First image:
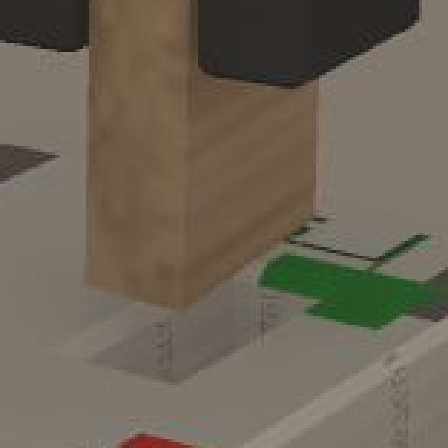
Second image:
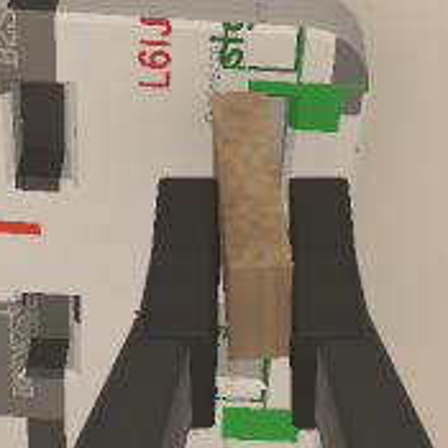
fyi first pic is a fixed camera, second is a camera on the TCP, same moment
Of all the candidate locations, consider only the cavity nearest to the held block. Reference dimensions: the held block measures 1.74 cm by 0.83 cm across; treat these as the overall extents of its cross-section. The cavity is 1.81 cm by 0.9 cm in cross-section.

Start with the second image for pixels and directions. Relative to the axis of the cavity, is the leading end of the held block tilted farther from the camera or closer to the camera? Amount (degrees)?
closer, 3 degrees

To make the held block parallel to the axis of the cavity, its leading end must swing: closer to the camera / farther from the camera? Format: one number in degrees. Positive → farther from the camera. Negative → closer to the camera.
3

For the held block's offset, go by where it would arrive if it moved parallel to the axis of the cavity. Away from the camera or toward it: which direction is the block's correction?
Away from the camera.

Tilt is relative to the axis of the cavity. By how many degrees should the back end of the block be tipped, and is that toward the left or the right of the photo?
5°, toward the left.

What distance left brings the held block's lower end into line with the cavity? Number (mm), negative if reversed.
-2.8

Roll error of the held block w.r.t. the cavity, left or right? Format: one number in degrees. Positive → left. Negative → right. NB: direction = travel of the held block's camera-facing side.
4

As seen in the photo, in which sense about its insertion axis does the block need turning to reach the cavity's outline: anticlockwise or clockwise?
clockwise
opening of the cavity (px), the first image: (203, 316)
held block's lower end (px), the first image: (202, 250)
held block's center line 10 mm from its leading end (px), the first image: (206, 124)
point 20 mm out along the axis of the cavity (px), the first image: (200, 49)
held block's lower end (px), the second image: (238, 138)
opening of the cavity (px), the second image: (257, 148)
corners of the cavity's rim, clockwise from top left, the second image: (232, 98), (290, 102), (280, 195), (225, 192)
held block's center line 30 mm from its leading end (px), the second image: (254, 269)
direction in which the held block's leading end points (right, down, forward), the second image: [-0.08, -0.65, 0.75]
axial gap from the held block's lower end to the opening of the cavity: 3.0 mm
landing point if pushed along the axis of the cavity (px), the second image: (239, 127)
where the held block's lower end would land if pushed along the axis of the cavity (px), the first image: (203, 289)

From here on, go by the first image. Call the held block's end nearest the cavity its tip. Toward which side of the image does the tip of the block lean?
Left

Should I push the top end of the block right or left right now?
Left
